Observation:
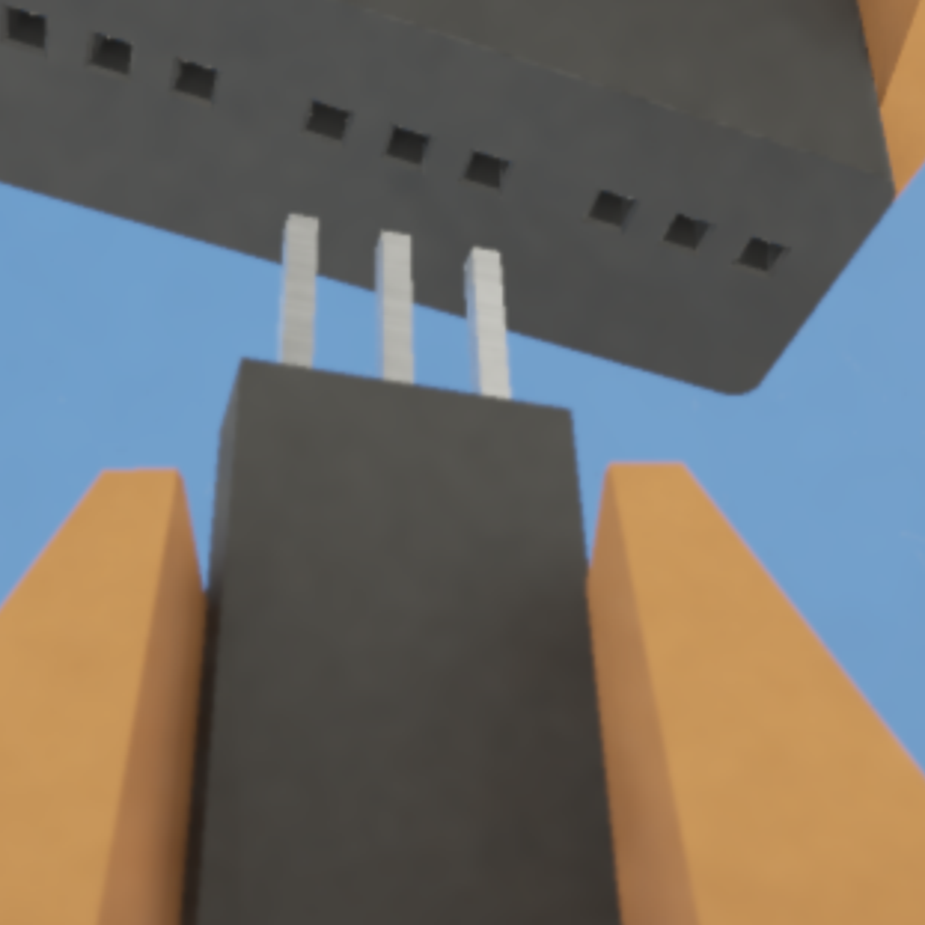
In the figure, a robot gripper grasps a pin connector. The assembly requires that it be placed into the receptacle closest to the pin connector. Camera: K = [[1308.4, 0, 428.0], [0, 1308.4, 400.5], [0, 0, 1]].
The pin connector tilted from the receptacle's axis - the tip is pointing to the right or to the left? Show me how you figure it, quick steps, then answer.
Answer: Tip at (392, 242)
30 mm back along its center line: (398, 787)
If it were straight, that would be at (291, 747)
The difference has a component of 115.7 px to the right
At about 25.1 px/mm, that's 115.7 / 25.1 = 4.6 mm
Its rear end leans asin(4.6 / 30) = 9° that way, so its tip points to the left
Answer: left
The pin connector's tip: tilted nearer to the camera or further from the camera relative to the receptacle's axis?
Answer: nearer
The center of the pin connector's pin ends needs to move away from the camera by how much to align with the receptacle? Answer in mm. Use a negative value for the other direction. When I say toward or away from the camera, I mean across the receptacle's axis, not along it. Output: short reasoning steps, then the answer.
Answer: Tip at (392, 242), receptacle at (407, 148)
Gap along the axis ≈ 11.1 mm
Pushed straight in, it lands at (417, 121)
Its miss has a component of 28.8 px nearer to the camera
Scale that way ≈ 13.5 px/mm
Offset = 28.8 / 13.5 = 2.1 mm
Answer: 2.1
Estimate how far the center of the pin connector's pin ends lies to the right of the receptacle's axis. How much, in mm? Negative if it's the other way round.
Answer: 0.3
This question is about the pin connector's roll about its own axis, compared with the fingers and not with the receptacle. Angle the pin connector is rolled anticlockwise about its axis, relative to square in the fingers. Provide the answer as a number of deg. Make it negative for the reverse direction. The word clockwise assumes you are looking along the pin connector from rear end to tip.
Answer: -16
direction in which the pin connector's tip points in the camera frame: [-0.02, -0.81, 0.58]
